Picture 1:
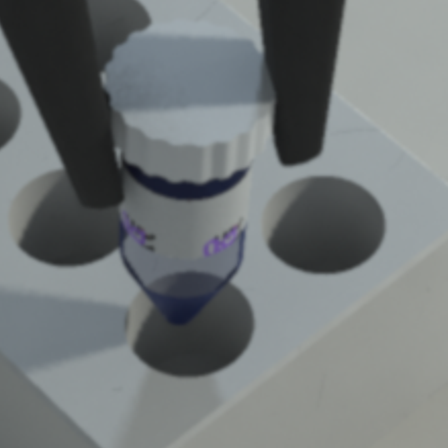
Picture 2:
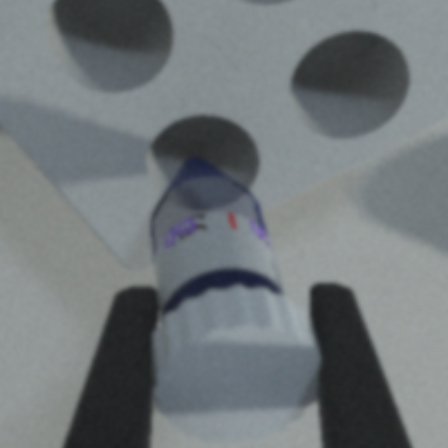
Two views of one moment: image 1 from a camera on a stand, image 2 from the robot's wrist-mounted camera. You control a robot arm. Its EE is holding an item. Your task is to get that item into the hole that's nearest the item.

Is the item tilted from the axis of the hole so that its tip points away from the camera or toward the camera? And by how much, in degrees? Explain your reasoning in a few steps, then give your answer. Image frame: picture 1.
If it were straight, the item would be seen about 35° from end-on
It's seen about 36° from end-on
Its tail end leans 36 - 35 = 1° away from the camera, so its tip points toward the camera
Answer: 1° toward

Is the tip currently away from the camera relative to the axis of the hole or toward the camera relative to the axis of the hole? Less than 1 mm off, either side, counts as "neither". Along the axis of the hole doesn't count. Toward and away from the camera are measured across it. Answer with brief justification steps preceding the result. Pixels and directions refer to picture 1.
Picture 1: tip at (178, 313), hole at (189, 323)
Picture 2: tip at (194, 167), hole at (203, 164)
Let g be the gap along the axis, d the offset away from picture 1's camera, and s the offset to the right in picture 1
s ≈ -1.6 mm
In picture 1 it looks 1.6 mm out along the axis: 0.57 g + 0.82 d = 1.6
In picture 2 it looks 0.4 mm out along the axis: 0.55 g - 0.82 d + 0.15 s = 0.4
Solving: g = 2.0 mm, d = 0.6 mm
Answer: neither

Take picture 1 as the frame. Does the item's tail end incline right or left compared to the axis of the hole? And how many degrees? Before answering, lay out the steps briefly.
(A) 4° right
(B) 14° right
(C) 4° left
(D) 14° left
Tip at (178, 313)
50 mm back along its center line: (190, 91)
If it were straight, that would be at (160, 96)
The difference has a component of 29.5 px right
At about 7.58 px/mm, that's 29.5 / 7.58 = 3.9 mm
Its tail end leans asin(3.9 / 50) = 4° that way, so its tip points left
Answer: A
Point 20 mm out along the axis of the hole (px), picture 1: (183, 244)
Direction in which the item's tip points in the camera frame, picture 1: [-0.11, 0.57, 0.81]
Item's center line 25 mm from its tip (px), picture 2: (213, 258)
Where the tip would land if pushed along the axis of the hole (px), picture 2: (194, 161)
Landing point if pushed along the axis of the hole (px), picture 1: (179, 321)

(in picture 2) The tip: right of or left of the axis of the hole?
Left

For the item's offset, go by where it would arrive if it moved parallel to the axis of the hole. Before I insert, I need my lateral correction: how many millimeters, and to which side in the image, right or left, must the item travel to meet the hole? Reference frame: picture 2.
1.5 mm, right
